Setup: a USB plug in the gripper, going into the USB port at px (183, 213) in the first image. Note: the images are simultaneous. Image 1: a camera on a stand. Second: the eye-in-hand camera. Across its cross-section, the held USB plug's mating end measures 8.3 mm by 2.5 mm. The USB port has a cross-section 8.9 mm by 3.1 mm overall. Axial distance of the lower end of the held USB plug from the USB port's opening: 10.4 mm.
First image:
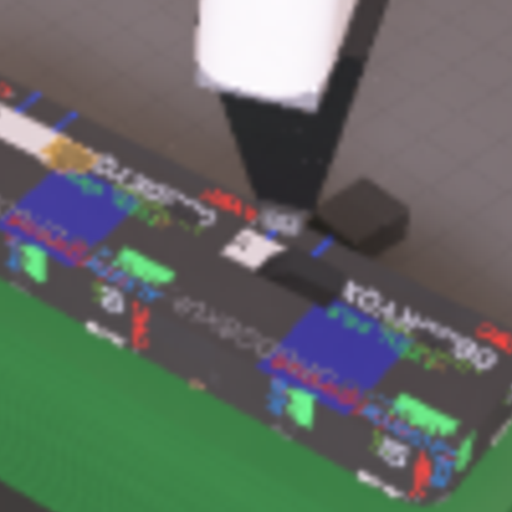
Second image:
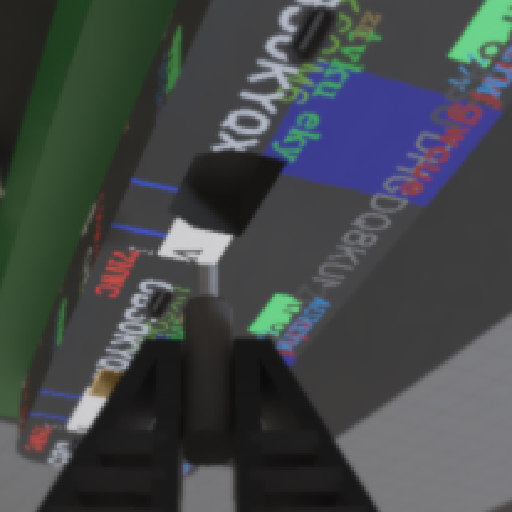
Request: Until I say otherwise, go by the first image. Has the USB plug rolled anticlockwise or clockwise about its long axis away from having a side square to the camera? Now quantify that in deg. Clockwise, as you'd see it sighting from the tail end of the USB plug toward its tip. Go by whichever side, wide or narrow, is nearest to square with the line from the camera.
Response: Unclear from this view: probably between 26 degrees clockwise and 23 degrees anticlockwise. I'd look again from closer, or from another side.
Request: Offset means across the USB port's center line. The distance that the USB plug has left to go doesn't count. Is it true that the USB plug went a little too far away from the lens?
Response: No
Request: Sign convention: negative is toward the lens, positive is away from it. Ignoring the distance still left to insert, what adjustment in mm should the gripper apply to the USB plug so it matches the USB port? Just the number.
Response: 12.7
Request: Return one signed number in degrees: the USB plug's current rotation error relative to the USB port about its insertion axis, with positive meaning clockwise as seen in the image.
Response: -19
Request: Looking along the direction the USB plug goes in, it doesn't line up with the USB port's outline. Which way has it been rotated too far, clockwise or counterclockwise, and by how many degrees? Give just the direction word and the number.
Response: counterclockwise 19
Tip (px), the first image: [281, 228]
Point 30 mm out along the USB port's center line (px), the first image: [192, 115]
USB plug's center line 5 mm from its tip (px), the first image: [283, 212]
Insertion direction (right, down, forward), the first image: [0.02, 0.73, 0.68]
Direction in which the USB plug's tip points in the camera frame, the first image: [0.02, 0.73, 0.68]
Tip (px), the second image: [207, 277]
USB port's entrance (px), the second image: [158, 304]
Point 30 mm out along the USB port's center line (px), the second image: [153, 464]
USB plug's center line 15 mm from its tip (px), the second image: [207, 368]
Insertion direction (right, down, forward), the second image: [0.00, -0.78, 0.63]
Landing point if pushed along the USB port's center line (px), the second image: [207, 220]
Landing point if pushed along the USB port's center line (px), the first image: [276, 261]
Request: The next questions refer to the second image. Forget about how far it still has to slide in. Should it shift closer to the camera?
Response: No
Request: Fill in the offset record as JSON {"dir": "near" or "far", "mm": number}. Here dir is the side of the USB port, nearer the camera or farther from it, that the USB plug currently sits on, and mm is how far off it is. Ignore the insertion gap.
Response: {"dir": "near", "mm": 24.4}
